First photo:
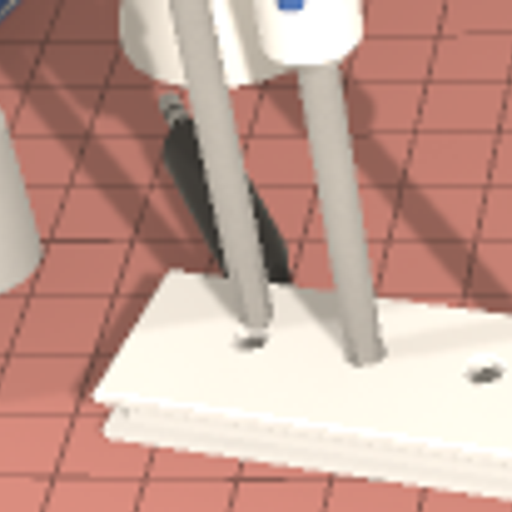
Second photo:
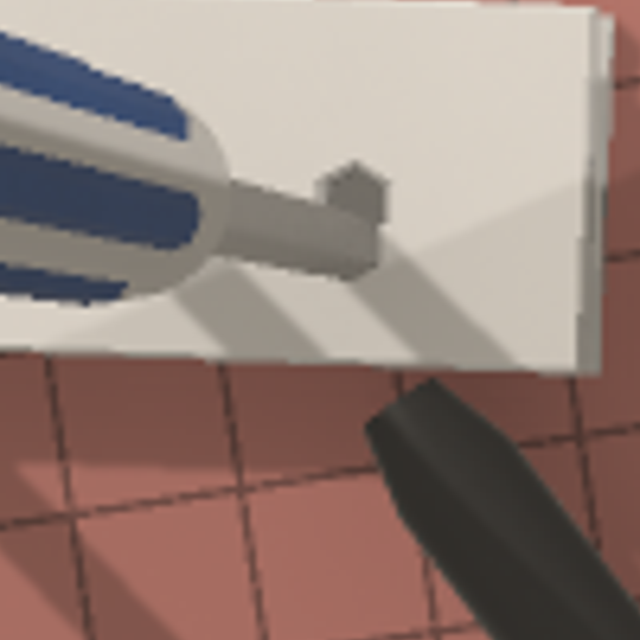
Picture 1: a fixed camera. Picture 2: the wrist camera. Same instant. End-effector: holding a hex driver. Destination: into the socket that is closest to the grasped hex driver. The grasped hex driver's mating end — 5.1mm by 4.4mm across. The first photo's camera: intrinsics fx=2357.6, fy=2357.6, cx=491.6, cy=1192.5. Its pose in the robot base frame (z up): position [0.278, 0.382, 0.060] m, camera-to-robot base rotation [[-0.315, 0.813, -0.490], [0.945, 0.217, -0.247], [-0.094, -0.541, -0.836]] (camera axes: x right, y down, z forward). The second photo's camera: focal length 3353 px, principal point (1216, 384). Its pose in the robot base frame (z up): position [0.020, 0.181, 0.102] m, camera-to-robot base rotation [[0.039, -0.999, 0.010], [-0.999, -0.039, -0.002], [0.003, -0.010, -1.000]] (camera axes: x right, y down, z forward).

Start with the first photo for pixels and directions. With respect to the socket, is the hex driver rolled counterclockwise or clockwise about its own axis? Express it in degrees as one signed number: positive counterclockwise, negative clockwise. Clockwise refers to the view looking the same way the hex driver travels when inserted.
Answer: +3
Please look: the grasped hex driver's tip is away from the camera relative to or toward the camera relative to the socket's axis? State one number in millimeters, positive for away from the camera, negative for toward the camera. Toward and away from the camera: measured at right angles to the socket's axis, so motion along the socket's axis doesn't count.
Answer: +2.8
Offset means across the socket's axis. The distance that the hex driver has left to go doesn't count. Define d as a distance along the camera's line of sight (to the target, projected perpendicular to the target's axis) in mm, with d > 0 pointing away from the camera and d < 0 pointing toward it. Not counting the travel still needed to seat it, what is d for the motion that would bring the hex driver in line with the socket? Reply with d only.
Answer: -2.8
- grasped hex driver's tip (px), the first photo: (256, 320)
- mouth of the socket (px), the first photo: (249, 336)
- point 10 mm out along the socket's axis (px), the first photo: (235, 273)
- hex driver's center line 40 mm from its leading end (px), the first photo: (199, 49)
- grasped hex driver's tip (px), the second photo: (352, 247)
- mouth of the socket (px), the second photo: (353, 204)
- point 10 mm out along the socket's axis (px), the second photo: (317, 195)
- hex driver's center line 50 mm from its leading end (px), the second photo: (132, 195)
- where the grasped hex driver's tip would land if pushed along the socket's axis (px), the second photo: (352, 248)
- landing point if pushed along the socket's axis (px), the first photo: (257, 321)
